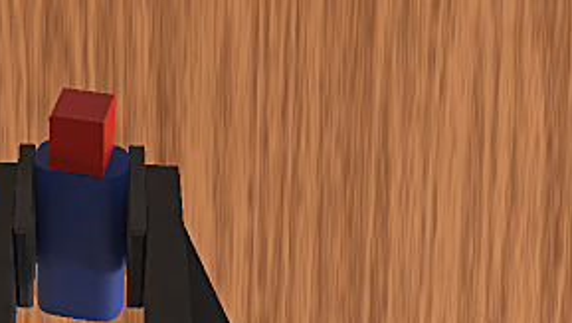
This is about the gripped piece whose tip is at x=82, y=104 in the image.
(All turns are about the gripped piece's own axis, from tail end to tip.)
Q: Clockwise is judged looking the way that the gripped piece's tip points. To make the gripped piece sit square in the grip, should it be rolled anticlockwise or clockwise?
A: Clockwise
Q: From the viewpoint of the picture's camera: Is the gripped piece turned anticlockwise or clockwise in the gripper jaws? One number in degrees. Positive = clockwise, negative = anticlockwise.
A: 11.8
